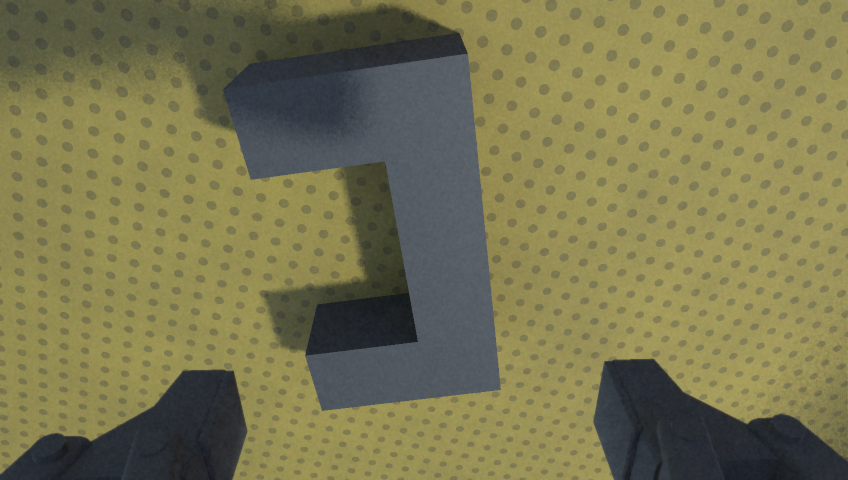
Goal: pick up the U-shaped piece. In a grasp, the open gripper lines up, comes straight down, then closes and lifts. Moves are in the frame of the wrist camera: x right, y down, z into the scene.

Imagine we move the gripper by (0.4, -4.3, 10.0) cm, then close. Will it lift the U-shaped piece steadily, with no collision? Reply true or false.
true

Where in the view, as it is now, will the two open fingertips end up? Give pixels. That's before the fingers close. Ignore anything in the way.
(341, 202) and (526, 198)

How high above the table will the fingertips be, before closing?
2.0 cm

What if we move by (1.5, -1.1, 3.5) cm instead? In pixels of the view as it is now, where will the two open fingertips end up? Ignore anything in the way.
(347, 315) and (616, 309)

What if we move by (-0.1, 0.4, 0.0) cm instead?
(236, 422) and (593, 413)

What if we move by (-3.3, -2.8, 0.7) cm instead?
(85, 246) and (422, 238)

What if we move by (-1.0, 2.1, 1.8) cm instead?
(220, 475) and (525, 467)
